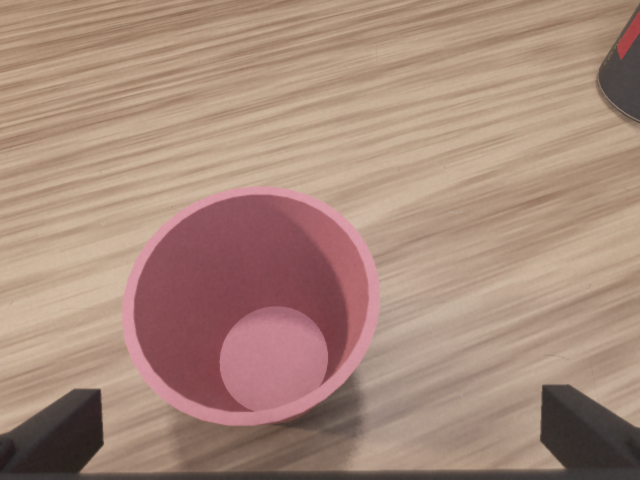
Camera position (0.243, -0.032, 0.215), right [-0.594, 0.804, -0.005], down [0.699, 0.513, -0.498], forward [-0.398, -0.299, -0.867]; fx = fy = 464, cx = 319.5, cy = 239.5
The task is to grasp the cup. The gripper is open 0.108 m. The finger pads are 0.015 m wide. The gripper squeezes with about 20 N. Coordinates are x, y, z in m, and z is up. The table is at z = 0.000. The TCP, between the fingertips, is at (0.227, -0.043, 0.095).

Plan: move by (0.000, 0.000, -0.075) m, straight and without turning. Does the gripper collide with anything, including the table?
No

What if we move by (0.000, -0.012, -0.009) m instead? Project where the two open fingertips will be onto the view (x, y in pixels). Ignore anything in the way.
(87, 395) and (485, 391)

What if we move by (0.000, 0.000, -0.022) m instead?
(133, 430) and (510, 426)

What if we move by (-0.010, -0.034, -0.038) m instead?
(105, 349) and (416, 346)
